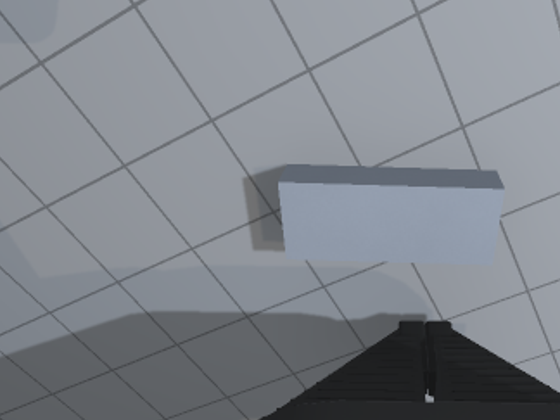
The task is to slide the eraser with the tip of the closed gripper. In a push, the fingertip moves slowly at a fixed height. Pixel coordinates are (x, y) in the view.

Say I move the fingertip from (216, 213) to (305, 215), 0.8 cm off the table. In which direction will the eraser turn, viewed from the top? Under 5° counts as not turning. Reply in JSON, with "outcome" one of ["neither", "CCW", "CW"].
{"outcome": "neither"}
